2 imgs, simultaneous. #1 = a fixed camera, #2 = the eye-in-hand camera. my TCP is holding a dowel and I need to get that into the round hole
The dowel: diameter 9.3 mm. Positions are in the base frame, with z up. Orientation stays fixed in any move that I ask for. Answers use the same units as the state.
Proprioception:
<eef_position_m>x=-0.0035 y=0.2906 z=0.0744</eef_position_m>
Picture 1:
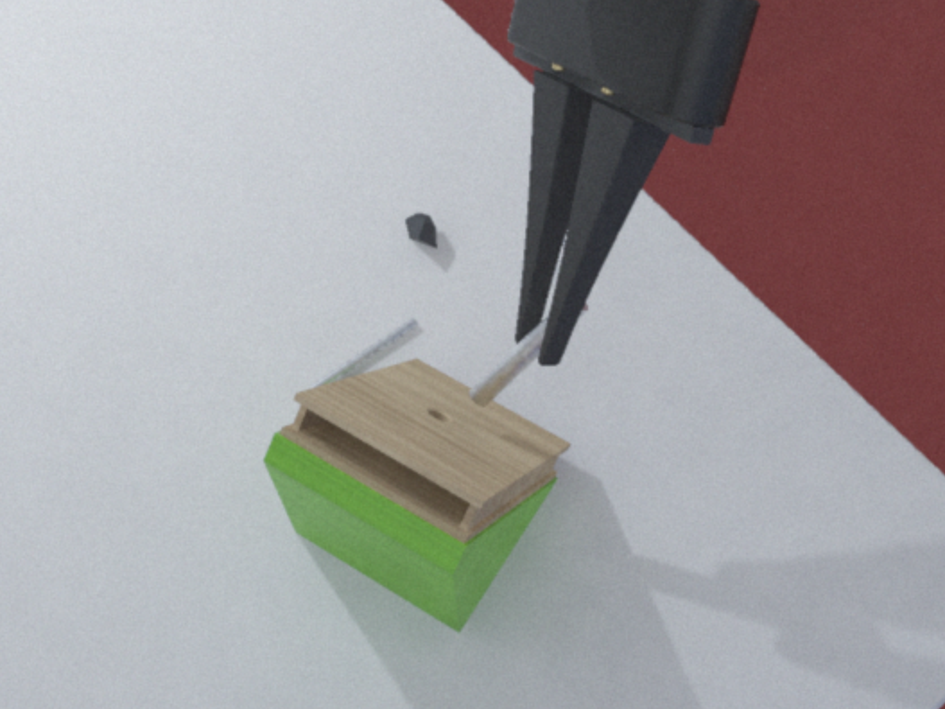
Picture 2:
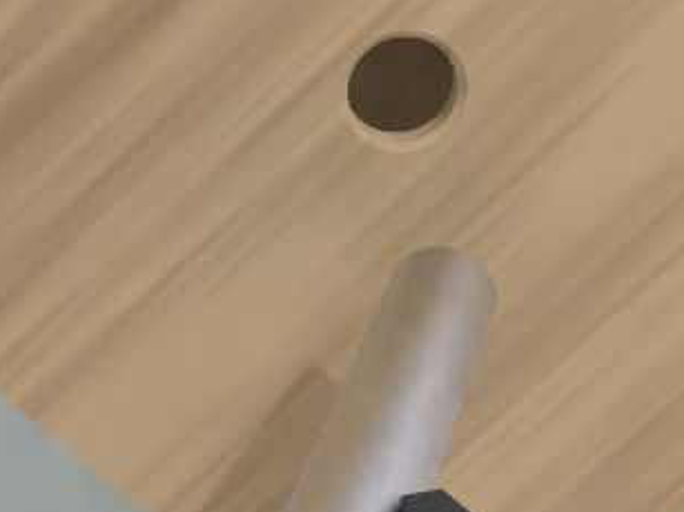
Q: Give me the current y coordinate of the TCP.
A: 0.2906

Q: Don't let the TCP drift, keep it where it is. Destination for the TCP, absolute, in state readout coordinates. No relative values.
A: x=-0.0035 y=0.2906 z=0.0744
